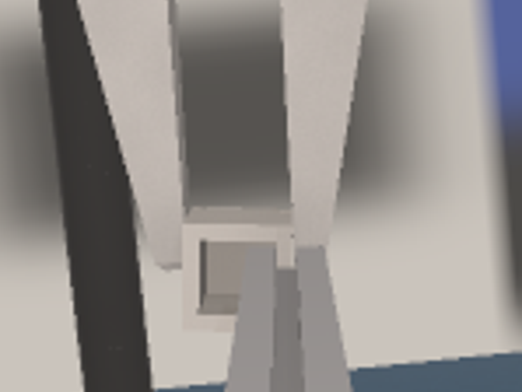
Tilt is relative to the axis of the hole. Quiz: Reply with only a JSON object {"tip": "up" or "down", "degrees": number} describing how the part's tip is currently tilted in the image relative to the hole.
{"tip": "up", "degrees": 2.2}

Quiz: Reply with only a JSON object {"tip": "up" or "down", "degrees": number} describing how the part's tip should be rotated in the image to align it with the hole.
{"tip": "down", "degrees": 2.2}

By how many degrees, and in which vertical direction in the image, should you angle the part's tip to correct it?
2.2° down

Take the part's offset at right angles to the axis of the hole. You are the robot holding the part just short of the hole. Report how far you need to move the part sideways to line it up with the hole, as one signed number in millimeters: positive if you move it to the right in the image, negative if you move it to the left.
-9.9 mm

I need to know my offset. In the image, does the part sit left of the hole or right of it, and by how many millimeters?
Right of it, 9.9 mm

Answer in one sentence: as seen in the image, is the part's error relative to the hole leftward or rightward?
Its error is rightward.
